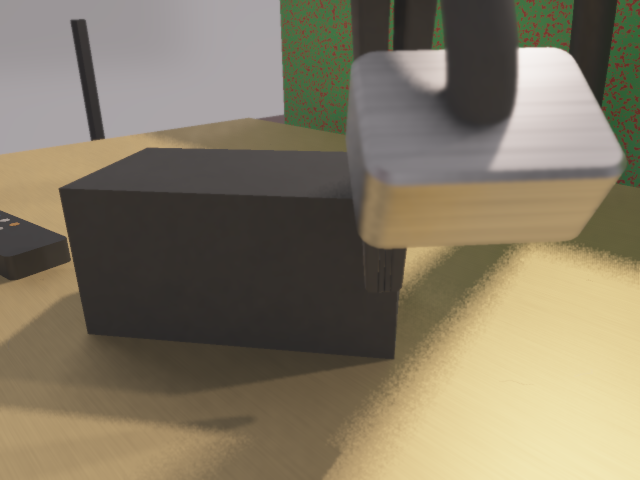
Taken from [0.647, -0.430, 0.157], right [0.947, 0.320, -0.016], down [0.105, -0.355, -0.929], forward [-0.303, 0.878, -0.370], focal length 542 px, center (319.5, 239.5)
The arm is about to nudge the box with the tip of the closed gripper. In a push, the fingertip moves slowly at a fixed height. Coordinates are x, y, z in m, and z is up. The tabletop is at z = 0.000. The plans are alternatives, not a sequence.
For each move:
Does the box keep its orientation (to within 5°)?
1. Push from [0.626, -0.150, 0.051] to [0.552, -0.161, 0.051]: Yes
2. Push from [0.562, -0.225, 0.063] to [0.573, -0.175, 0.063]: No
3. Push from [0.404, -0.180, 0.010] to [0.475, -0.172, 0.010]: Yes
